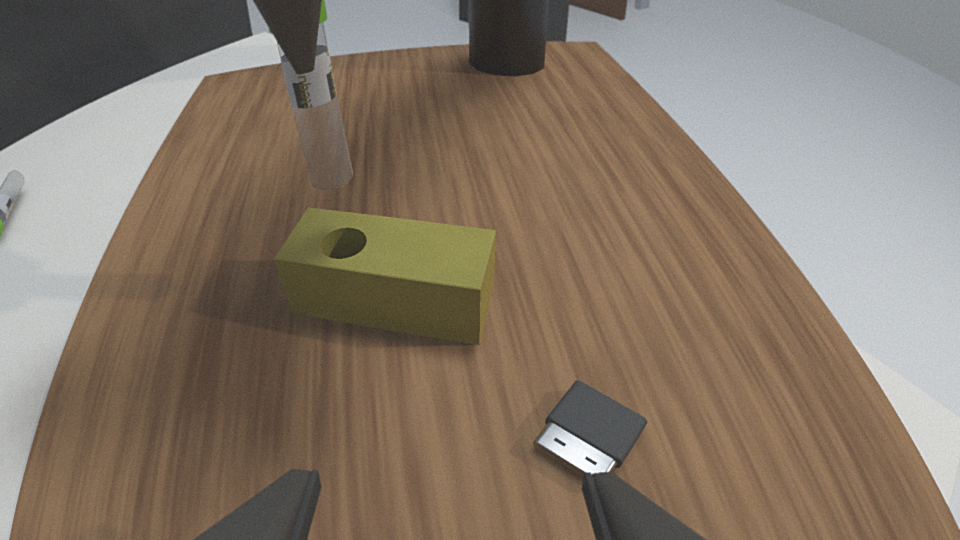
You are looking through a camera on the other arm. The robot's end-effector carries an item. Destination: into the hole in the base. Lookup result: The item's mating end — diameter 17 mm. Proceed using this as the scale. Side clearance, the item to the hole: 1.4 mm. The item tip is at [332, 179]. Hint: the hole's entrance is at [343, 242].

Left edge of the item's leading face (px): [314, 184]
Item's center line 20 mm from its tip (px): [321, 135]
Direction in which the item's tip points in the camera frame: [0.05, 0.75, 0.66]
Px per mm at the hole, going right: 2.4
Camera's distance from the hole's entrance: 22.3 cm
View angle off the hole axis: 50.5 degrees
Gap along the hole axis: 27.4 mm
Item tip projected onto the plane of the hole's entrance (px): [343, 233]

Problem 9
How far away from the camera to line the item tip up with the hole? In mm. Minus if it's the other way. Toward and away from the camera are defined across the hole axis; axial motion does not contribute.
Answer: -6.3

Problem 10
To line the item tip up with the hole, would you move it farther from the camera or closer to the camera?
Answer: Closer

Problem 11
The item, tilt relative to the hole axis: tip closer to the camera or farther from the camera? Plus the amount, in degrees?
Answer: 3.1 degrees closer

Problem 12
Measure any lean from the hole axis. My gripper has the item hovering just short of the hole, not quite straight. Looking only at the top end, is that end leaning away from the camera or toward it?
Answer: Away from the camera.

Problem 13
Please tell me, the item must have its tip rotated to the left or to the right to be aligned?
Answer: To the left.

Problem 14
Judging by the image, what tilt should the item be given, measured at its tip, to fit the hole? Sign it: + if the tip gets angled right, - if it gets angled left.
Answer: -2.9°
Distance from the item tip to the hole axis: 6.3 mm
